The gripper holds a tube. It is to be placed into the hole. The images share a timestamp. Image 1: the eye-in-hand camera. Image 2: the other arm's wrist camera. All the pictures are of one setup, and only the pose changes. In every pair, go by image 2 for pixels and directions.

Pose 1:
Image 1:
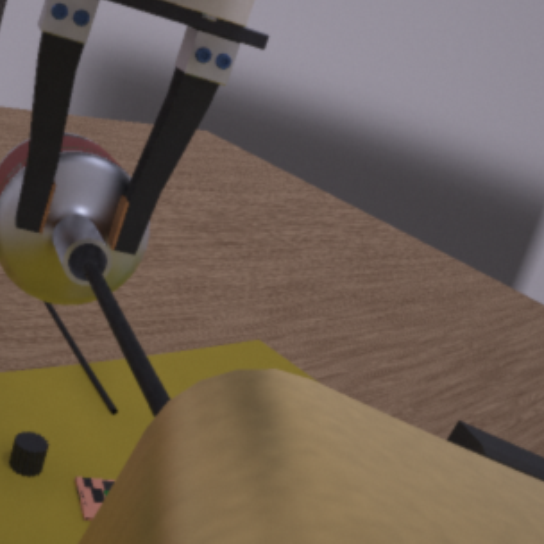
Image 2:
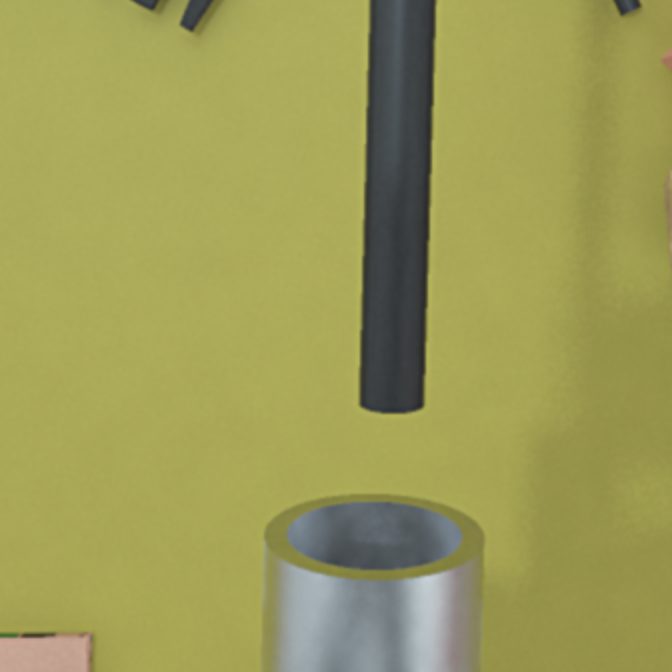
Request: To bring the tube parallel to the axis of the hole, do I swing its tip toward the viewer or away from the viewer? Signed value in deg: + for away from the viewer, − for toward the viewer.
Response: 0
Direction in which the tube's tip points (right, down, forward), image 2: [-0.03, 1.00, 0.06]

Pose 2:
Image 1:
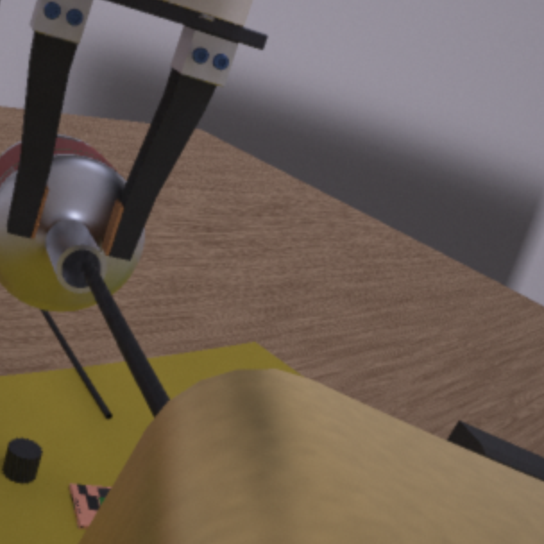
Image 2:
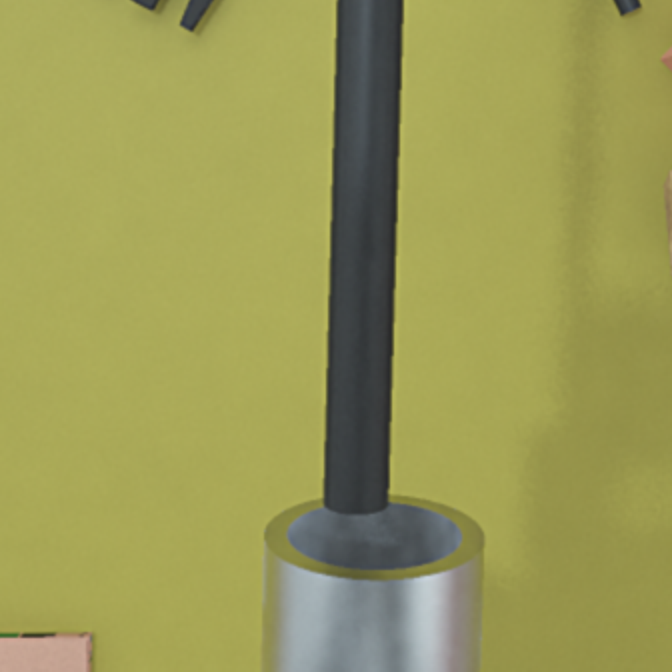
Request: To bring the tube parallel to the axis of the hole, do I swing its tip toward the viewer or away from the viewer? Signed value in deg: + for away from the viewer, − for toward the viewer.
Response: 0
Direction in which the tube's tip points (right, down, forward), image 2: [-0.03, 1.00, 0.06]

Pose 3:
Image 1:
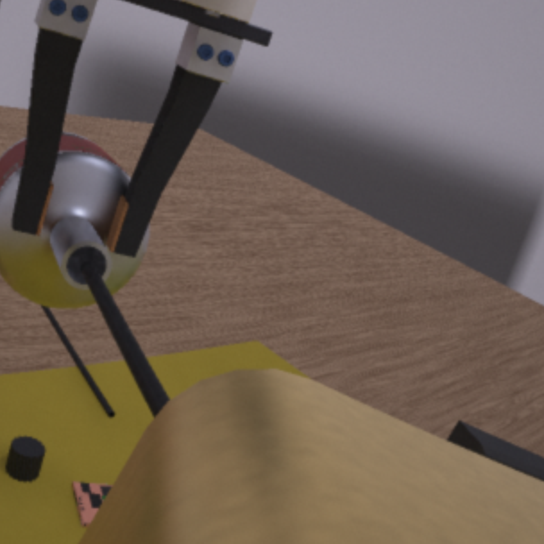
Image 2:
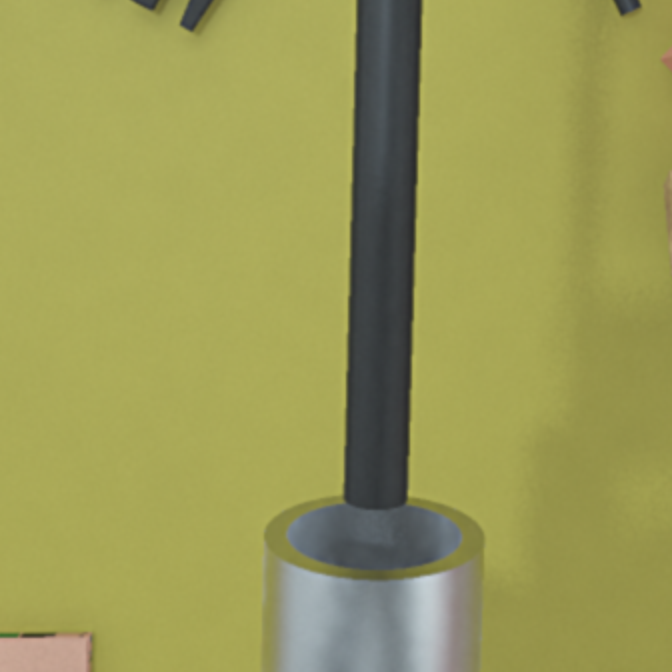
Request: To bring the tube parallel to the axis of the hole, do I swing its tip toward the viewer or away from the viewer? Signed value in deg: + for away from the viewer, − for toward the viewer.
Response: 0
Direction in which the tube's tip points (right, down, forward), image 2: [-0.03, 1.00, 0.06]

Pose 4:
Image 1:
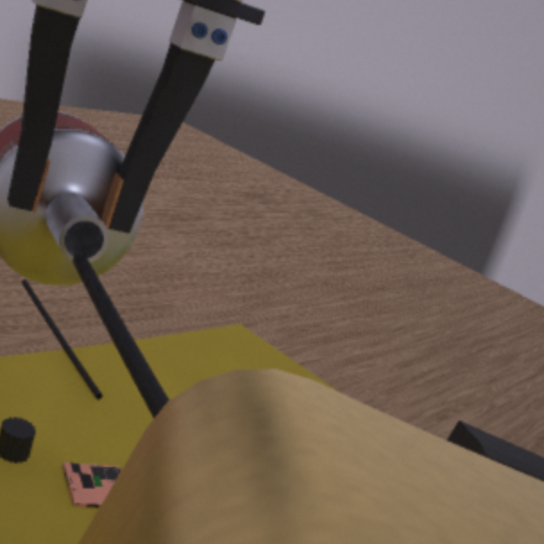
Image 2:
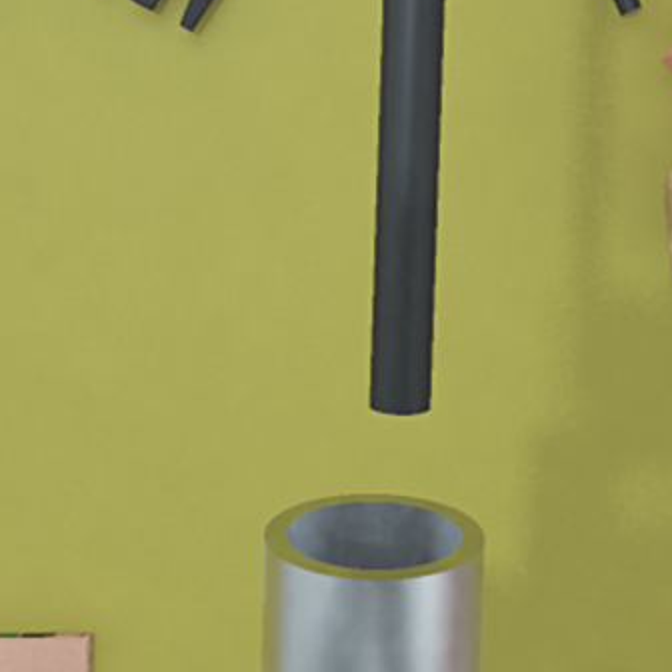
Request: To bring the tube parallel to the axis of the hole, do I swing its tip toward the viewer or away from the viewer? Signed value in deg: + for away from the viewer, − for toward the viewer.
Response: 1
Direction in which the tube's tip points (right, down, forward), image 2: [-0.03, 1.00, 0.04]

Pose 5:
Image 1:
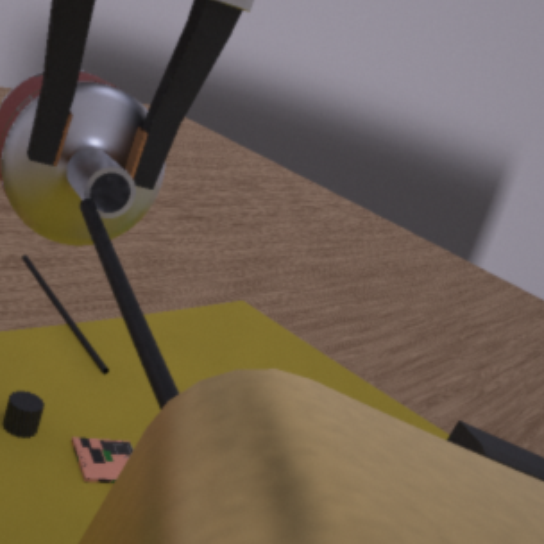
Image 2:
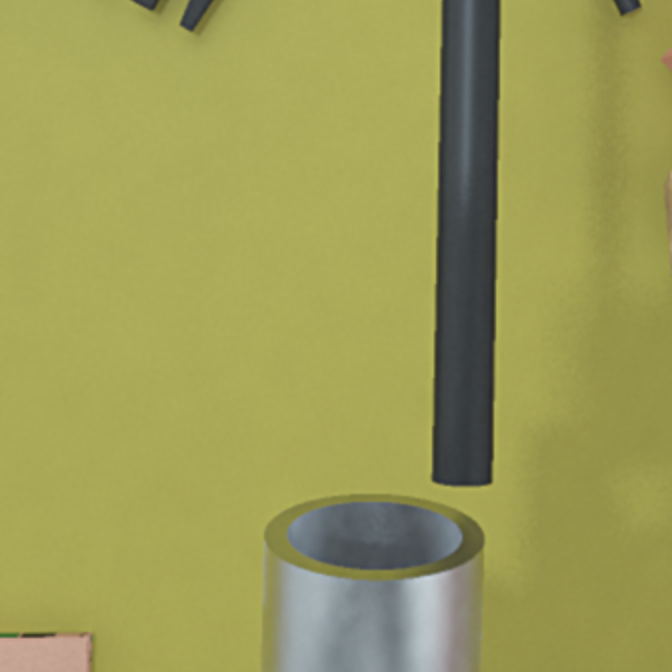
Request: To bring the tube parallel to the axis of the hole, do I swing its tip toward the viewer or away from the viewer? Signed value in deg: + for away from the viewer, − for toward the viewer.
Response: 9
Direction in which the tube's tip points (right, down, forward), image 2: [-0.02, 0.99, -0.10]
